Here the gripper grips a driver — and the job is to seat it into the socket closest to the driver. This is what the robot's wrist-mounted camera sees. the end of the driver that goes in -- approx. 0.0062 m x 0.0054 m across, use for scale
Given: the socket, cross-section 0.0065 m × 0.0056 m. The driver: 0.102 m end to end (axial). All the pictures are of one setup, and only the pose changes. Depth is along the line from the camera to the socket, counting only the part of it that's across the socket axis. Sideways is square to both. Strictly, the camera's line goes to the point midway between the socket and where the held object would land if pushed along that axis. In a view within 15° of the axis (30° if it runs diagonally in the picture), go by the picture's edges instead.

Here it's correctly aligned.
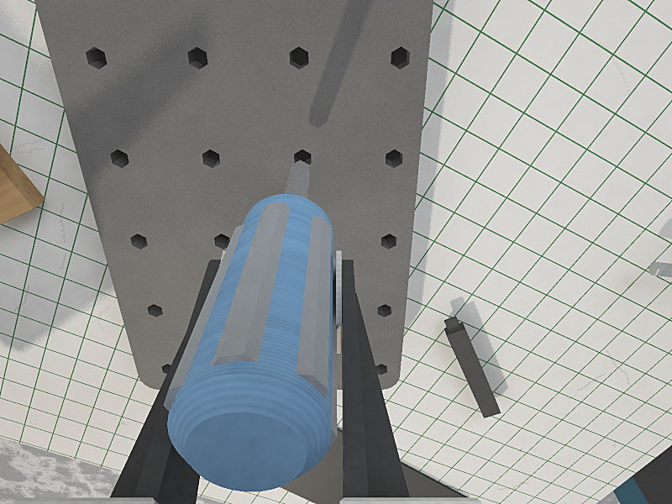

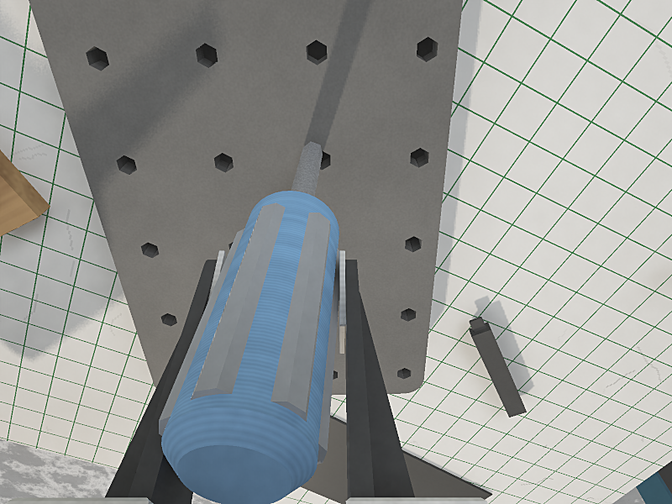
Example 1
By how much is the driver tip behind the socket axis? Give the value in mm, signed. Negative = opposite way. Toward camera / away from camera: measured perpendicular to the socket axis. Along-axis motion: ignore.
-3
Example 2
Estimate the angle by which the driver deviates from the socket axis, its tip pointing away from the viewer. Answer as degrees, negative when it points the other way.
-4
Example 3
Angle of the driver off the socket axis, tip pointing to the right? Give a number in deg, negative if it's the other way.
+3
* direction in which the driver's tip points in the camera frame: [0.06, -0.58, 0.81]
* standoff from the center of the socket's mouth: 0 mm

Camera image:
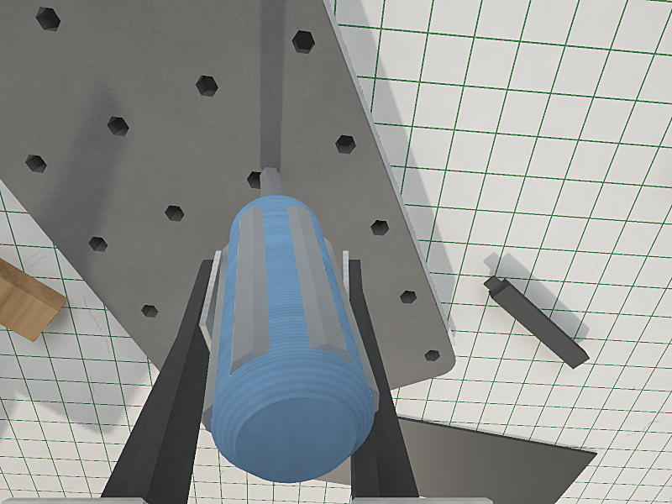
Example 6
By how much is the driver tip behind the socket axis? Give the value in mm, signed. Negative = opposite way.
-3
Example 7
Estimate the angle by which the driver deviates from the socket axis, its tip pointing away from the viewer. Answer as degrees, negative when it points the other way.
+6
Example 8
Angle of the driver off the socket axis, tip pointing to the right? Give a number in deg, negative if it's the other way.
-7
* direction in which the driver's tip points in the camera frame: [-0.15, -0.46, 0.88]
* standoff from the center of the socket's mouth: 1 mm
